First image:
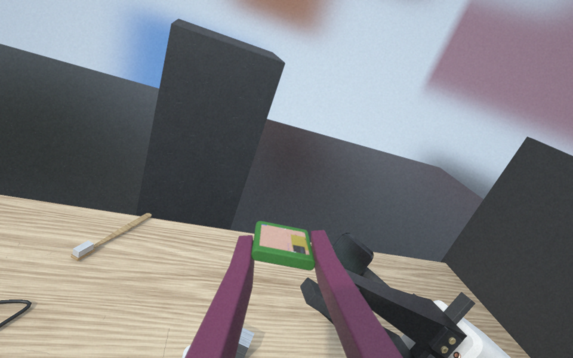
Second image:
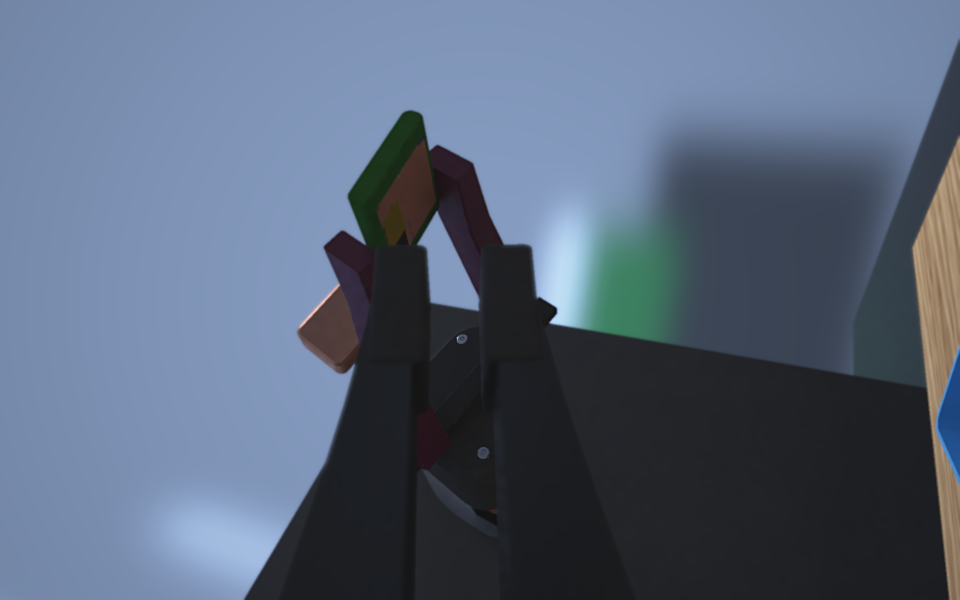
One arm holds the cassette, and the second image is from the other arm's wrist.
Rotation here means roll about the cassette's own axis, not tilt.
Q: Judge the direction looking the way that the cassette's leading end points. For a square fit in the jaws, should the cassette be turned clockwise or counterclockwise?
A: Counterclockwise

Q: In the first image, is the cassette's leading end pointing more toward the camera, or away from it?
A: Away

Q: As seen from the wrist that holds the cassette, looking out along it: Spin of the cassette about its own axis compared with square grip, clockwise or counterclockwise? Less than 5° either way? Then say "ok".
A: Clockwise

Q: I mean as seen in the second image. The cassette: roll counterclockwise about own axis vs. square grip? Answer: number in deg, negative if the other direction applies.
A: 15.9
